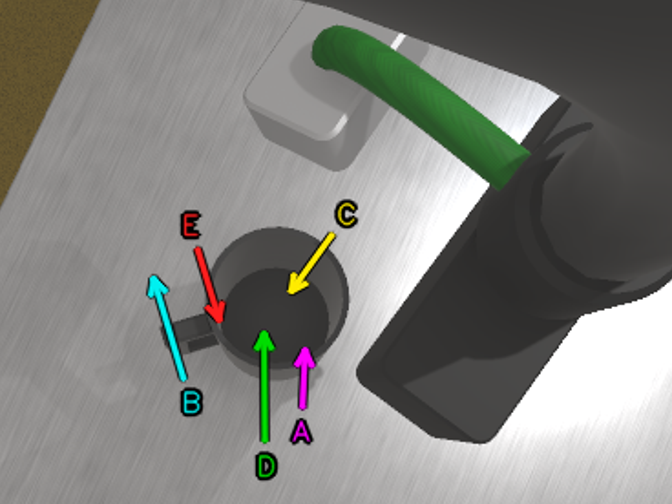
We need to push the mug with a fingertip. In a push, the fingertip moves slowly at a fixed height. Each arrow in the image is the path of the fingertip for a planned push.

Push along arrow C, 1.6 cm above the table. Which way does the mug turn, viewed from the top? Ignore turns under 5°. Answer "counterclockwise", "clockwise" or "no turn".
no turn
